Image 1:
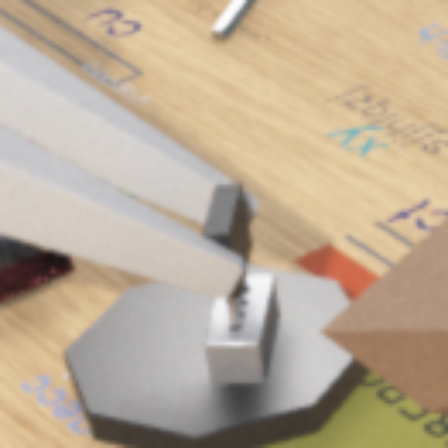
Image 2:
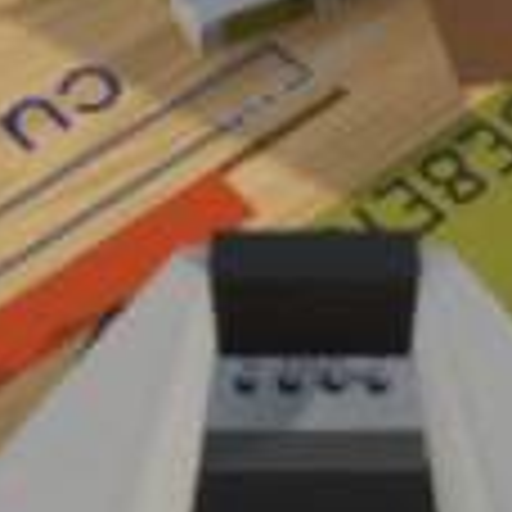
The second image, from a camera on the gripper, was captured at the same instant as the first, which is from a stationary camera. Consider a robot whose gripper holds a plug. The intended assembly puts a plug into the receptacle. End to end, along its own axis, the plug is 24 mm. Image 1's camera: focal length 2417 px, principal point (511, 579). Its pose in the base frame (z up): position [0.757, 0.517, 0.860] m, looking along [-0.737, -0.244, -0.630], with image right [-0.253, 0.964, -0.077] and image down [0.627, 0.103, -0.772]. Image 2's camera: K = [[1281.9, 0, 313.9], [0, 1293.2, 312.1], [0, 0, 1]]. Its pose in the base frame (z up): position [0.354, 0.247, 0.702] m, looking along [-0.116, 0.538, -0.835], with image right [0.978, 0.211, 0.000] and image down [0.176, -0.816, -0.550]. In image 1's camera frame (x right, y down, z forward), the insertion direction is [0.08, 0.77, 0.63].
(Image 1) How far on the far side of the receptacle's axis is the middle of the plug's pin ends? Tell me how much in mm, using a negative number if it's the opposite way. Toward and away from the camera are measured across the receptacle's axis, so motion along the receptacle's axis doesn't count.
-0.3
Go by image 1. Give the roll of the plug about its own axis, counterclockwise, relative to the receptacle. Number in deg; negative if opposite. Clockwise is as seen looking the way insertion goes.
0
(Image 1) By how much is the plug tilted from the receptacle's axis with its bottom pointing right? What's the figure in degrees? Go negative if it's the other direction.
0
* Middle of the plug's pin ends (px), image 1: (238, 303)
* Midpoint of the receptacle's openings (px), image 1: (239, 308)
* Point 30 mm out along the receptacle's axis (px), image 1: (218, 191)
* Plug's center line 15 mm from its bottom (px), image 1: (228, 245)
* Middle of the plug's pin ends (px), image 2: (314, 375)
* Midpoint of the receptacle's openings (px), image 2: (311, 382)
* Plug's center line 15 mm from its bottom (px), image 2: (314, 303)
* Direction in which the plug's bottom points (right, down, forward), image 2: [0.00, 0.55, 0.84]
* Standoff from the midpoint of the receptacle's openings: 1.5 mm
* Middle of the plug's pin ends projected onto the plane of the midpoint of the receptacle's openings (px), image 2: (314, 381)
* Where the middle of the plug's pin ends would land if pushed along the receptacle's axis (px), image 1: (239, 309)
